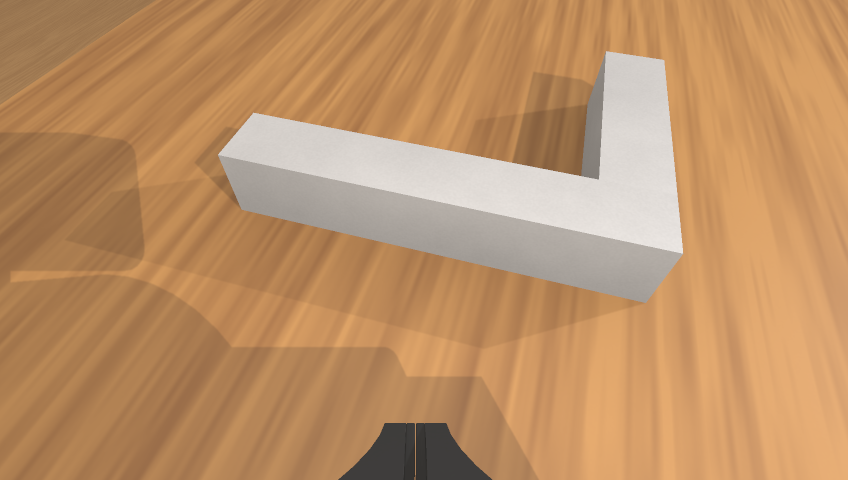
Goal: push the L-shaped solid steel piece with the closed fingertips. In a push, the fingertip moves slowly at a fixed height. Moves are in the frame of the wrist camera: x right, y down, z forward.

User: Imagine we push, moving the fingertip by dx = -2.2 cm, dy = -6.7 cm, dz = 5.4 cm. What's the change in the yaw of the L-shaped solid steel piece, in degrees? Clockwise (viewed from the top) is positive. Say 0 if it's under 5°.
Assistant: 16
